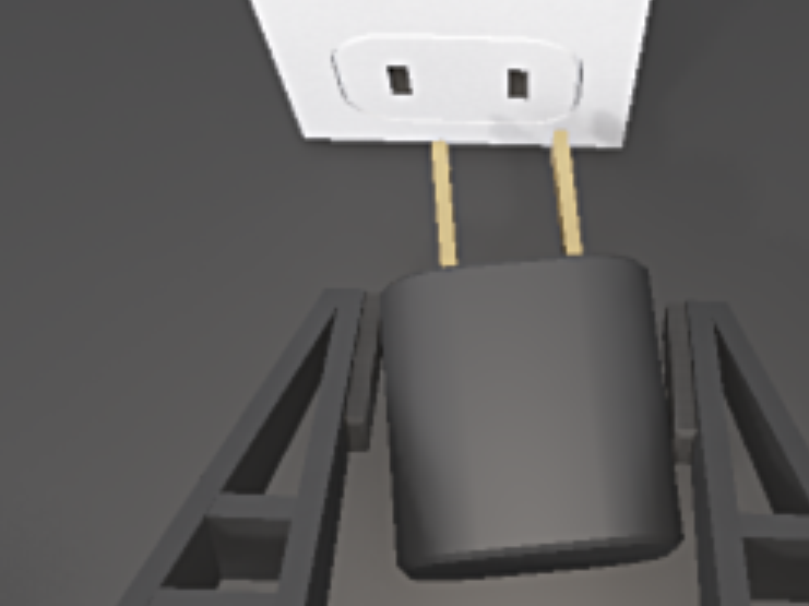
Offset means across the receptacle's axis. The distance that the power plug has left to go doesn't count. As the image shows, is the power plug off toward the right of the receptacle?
Yes

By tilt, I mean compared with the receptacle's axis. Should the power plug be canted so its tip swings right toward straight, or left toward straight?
Right

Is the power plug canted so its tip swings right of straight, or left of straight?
Left

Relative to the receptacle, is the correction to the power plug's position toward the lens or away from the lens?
Toward the lens
